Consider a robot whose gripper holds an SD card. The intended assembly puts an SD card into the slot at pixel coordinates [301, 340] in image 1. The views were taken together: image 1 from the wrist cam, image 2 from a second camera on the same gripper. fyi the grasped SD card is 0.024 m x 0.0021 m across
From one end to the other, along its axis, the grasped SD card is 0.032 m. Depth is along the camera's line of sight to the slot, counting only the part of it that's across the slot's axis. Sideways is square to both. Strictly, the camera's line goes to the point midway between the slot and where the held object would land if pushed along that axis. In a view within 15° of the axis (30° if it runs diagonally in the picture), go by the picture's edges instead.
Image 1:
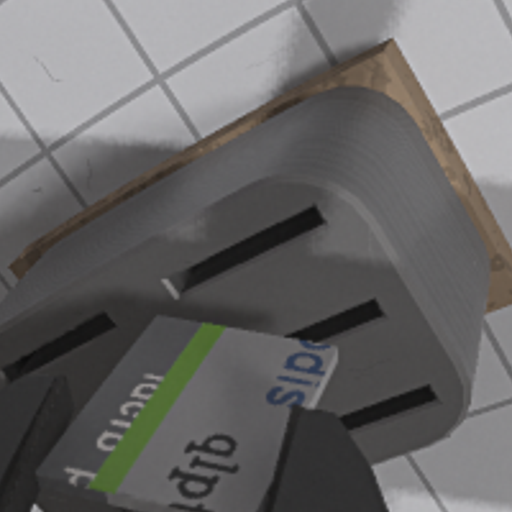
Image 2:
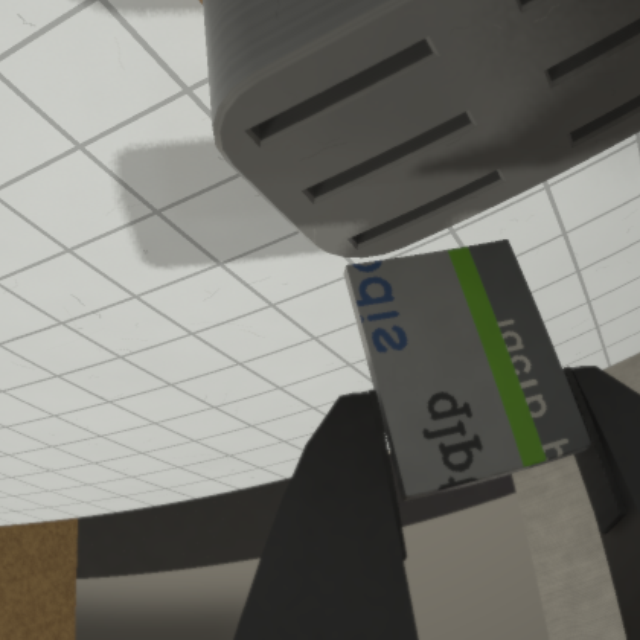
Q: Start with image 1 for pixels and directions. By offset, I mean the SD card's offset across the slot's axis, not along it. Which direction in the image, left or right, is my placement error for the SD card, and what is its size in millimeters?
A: Left, 6.9 mm
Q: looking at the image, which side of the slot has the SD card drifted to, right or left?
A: left
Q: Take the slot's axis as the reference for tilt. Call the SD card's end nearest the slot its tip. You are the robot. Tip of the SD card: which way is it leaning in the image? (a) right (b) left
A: a
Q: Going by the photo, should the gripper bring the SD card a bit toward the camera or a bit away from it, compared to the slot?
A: A bit away from the camera, 5.4 mm.
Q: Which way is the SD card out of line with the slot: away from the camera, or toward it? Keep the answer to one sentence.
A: It is out of line toward the camera.
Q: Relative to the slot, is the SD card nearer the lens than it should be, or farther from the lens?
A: Nearer
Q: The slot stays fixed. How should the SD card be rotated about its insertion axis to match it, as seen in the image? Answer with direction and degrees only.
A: counterclockwise 34 degrees
